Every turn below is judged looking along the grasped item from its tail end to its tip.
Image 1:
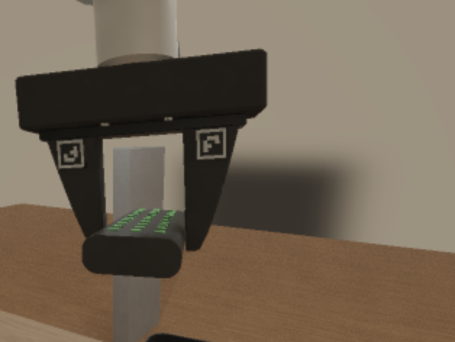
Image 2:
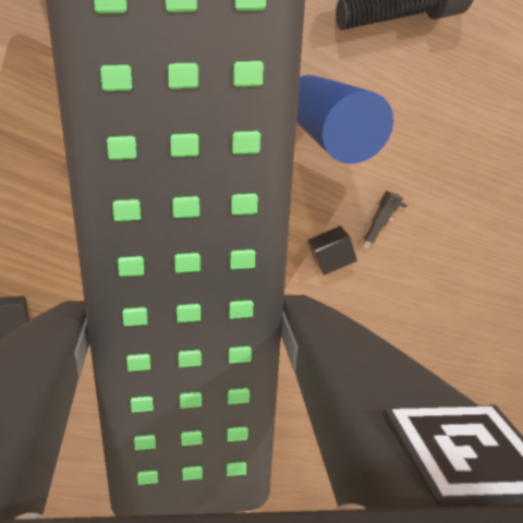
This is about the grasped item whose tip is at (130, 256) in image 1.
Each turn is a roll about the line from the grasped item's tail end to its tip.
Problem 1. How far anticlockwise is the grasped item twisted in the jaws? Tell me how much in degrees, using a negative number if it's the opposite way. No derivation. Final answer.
5
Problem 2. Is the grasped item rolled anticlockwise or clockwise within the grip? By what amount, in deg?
anticlockwise, 5 degrees
